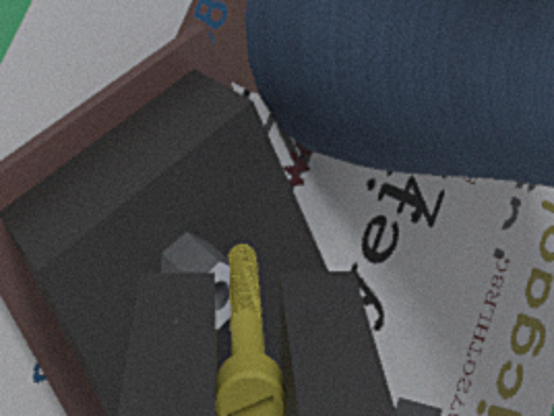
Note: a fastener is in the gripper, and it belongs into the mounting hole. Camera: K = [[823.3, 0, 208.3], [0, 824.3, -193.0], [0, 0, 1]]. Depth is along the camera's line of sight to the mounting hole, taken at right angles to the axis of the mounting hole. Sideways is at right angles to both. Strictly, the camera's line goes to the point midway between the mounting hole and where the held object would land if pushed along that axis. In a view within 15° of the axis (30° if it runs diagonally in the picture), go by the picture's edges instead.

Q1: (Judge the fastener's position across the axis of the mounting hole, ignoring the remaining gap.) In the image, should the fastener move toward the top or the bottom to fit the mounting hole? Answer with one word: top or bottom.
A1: bottom
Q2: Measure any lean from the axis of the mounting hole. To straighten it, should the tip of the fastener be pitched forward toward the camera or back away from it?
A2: The tip should be pitched forward toward the camera.
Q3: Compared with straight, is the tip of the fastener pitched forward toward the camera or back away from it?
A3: The tip is pitched back away from the camera.
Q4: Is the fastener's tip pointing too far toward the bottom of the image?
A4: No
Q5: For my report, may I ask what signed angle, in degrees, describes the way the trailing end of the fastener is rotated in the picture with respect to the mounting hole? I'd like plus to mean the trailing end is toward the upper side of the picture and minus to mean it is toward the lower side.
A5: -22°
